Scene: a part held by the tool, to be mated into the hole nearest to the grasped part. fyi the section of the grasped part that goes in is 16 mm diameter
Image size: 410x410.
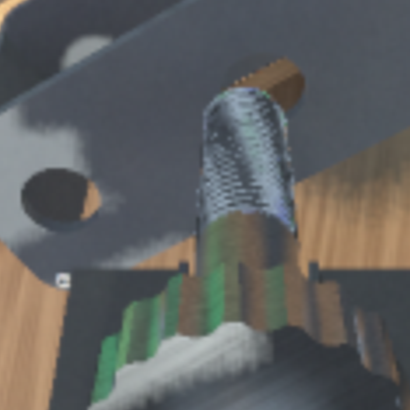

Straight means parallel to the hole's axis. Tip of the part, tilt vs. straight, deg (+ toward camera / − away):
-7.8°
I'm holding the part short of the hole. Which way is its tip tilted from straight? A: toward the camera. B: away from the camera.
B
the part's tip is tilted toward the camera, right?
no
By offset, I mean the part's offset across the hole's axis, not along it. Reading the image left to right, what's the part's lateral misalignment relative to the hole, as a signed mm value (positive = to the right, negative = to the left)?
-3.7 mm
